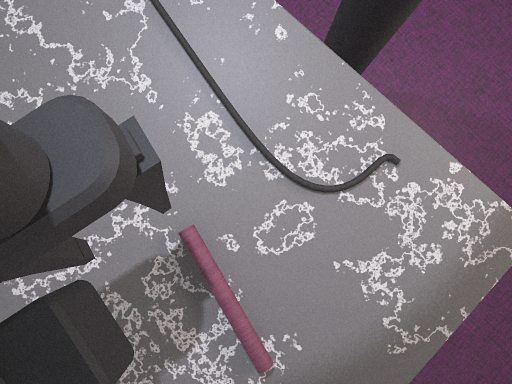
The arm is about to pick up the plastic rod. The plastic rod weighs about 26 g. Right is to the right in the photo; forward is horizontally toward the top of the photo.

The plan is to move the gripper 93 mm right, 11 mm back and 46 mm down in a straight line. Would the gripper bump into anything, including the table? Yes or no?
No
